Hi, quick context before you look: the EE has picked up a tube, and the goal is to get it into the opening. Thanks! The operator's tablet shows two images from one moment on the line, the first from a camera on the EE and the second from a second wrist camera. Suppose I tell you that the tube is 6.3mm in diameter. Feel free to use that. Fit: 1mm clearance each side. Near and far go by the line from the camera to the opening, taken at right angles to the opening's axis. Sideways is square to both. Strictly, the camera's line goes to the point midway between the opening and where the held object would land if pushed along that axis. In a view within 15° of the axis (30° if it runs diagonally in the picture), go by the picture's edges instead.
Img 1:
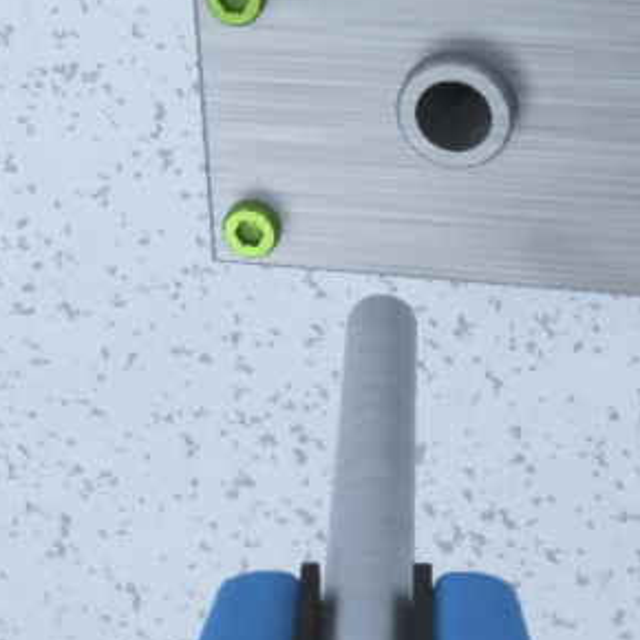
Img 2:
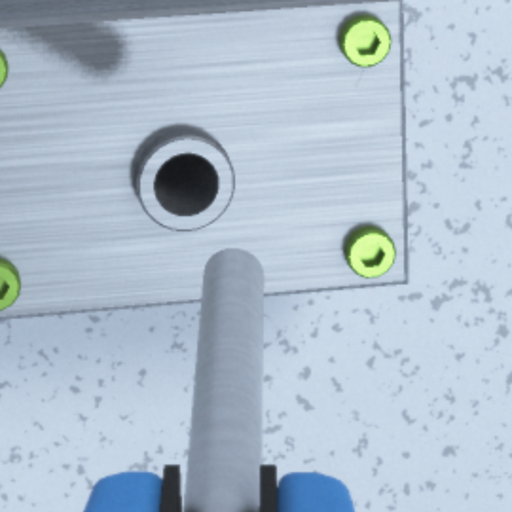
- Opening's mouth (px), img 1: [453, 116]
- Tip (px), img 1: [381, 326]
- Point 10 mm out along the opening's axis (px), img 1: [436, 158]
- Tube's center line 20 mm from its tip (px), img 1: [376, 443]
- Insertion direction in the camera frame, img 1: [0.25, -0.31, 0.92]
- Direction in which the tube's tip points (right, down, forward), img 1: [0.07, -0.23, 0.97]
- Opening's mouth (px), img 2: [186, 184]
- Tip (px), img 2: [233, 275]
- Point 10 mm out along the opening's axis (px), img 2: [197, 212]
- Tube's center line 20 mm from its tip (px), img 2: [228, 378]
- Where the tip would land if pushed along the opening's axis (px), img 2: [185, 161]
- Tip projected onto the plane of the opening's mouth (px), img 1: [454, 142]
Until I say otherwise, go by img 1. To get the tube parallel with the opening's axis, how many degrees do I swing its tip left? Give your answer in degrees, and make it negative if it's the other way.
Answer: -8
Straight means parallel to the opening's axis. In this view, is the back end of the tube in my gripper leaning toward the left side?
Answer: No
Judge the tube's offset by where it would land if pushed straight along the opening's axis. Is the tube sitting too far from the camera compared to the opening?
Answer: Yes
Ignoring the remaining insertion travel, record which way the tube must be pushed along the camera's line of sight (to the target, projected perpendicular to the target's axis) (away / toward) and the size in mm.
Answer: Toward, 2.9 mm
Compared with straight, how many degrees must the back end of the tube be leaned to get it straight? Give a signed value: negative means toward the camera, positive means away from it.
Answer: +8°
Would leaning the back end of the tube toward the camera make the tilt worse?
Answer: Yes
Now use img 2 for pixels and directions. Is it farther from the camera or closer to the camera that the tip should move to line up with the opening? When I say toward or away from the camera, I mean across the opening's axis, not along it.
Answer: Farther
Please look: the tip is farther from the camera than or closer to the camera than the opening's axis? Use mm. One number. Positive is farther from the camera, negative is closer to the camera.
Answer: -2.9
